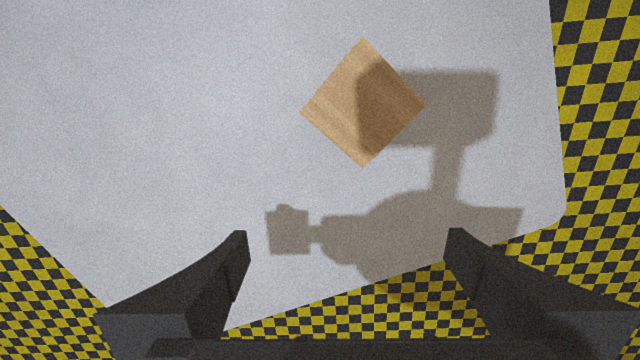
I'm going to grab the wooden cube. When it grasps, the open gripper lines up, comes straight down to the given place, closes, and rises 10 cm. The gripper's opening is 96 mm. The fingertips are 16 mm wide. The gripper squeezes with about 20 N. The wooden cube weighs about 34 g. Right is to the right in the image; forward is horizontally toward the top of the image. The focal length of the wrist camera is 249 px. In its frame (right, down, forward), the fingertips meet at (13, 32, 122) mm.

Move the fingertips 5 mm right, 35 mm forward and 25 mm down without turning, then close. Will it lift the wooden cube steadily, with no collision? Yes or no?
No

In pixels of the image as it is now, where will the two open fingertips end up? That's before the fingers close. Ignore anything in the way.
(265, 162) and (446, 158)

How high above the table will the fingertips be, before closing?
21 mm

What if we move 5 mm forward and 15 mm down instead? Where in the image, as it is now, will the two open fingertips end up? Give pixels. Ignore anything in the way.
(255, 220) and (434, 217)

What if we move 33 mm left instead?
(182, 245) and (376, 243)
